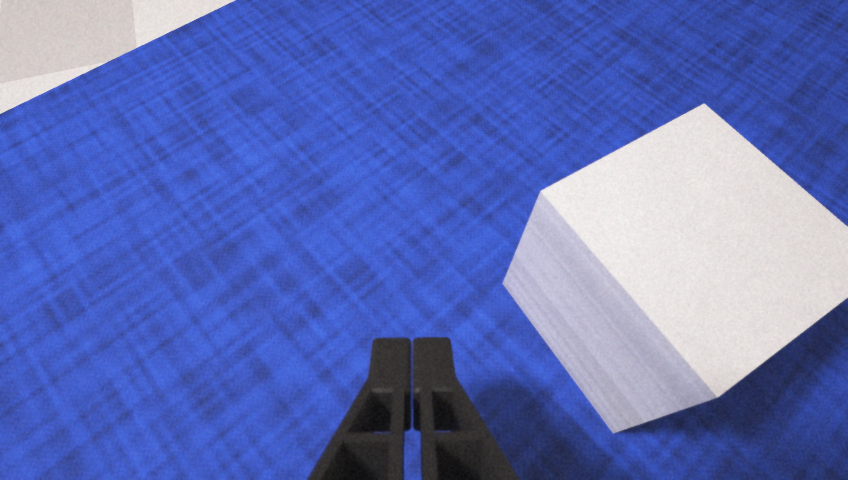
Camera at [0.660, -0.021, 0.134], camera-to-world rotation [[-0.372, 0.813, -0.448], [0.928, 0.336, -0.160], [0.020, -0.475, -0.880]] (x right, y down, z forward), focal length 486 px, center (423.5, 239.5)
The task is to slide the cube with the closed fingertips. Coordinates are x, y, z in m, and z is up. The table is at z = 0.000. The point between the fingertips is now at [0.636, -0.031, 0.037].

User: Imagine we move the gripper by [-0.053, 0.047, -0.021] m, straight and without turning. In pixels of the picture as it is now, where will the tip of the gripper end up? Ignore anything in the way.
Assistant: [645, 260]

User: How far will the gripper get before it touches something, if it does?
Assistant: About 0.034 m

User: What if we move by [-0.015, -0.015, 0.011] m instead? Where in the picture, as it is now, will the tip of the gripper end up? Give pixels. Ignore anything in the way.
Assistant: [369, 246]

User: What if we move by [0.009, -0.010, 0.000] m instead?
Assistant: [346, 379]
